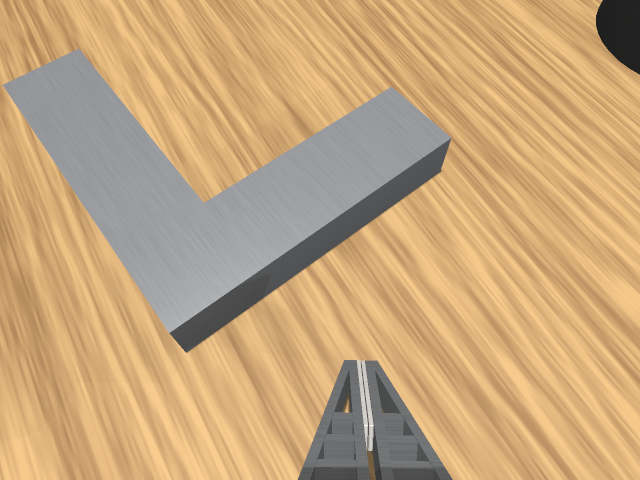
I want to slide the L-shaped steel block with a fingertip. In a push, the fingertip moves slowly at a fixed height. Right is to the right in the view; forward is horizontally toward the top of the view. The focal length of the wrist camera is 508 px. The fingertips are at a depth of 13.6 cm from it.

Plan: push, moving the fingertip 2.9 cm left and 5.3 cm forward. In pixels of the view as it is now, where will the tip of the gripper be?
[261, 203]

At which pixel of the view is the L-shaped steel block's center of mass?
[208, 185]

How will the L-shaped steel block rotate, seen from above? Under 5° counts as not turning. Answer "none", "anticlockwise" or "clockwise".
anticlockwise
